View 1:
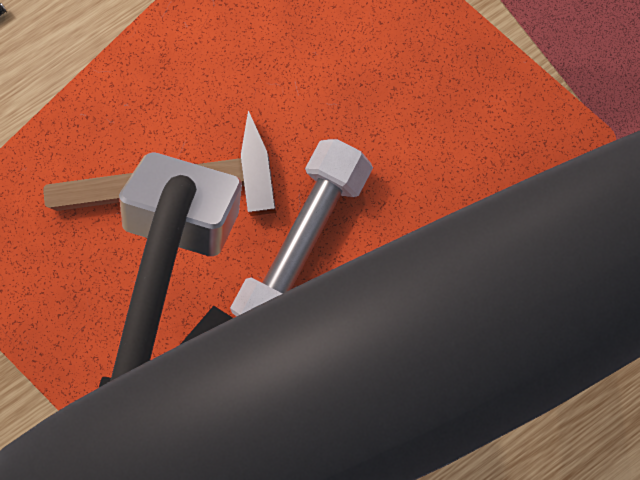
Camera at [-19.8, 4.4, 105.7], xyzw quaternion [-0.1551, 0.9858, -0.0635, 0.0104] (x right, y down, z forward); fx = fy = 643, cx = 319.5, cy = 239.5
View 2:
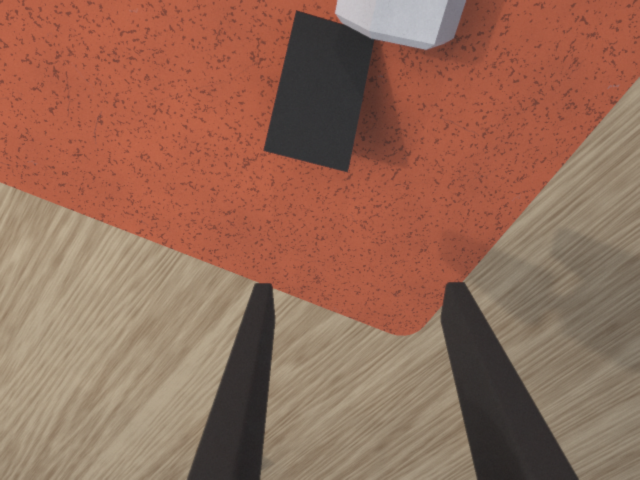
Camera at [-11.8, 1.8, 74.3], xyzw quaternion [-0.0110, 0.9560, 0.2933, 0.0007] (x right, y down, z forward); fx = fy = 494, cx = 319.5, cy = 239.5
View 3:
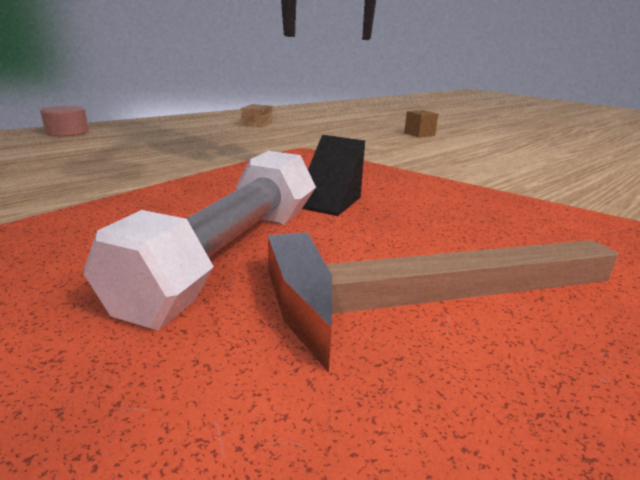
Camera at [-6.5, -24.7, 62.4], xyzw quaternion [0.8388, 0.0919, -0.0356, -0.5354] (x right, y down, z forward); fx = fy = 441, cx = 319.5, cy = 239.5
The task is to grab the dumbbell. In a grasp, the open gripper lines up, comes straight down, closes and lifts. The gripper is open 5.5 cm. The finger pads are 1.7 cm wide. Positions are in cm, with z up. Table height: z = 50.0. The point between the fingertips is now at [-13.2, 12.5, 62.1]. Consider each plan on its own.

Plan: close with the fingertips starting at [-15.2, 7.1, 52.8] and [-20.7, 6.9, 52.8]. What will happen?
A finger hits the dumbbell on the way in.

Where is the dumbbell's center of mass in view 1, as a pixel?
[302, 237]

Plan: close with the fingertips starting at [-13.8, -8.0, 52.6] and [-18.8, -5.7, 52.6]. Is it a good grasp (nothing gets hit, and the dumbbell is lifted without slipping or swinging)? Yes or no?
No

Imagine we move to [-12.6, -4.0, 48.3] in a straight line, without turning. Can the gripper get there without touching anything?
No

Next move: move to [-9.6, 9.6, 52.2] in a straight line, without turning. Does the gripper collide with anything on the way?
Yes
